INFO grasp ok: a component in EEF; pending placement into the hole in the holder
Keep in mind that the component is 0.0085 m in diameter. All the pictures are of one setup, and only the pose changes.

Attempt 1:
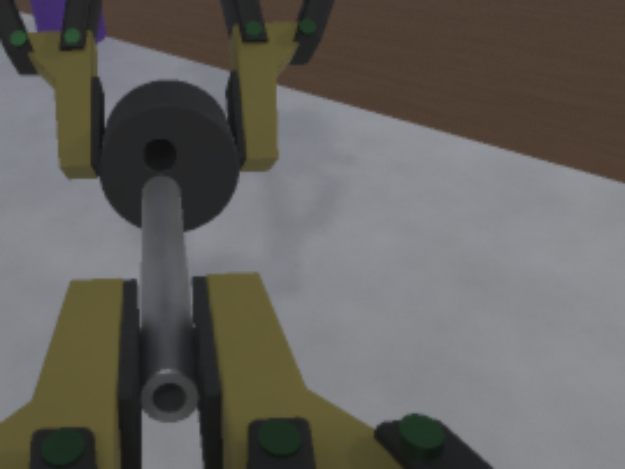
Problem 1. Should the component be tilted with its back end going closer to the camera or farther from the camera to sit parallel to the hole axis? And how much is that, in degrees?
0°
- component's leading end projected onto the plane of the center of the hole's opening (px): [159, 155]
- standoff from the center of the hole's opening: 20.7 mm

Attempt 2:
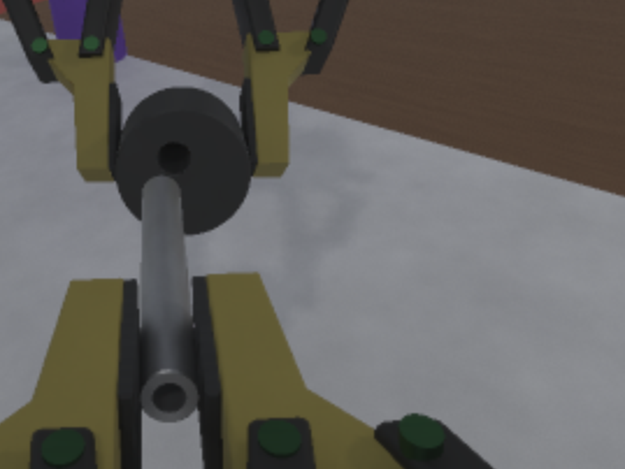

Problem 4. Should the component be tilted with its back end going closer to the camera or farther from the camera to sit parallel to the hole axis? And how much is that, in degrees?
2° closer
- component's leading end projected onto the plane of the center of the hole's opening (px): [162, 150]
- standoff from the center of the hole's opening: 26.4 mm

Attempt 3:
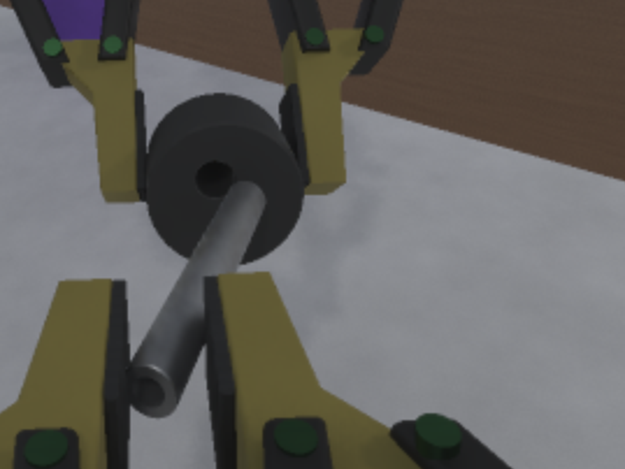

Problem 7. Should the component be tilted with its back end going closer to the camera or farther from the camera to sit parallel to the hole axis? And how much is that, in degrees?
6° farther
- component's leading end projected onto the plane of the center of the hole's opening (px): [244, 190]
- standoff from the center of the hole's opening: 4.2 mm
